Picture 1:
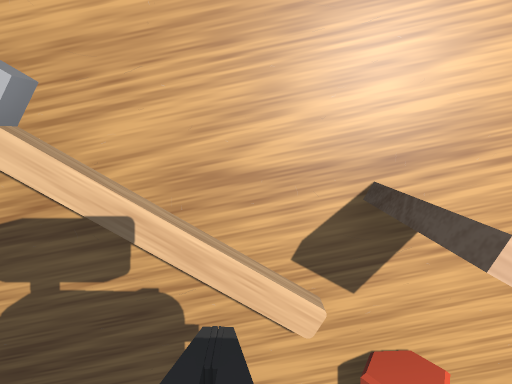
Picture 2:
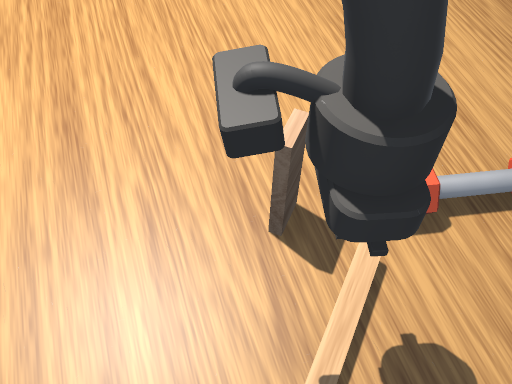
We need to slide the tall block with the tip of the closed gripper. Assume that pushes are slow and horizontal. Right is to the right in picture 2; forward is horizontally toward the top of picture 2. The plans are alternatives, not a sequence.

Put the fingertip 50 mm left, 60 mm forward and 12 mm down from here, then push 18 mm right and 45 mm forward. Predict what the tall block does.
It starts to tip over.

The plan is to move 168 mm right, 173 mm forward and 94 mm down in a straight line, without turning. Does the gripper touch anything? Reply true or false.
false

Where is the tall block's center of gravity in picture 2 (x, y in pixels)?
(287, 176)
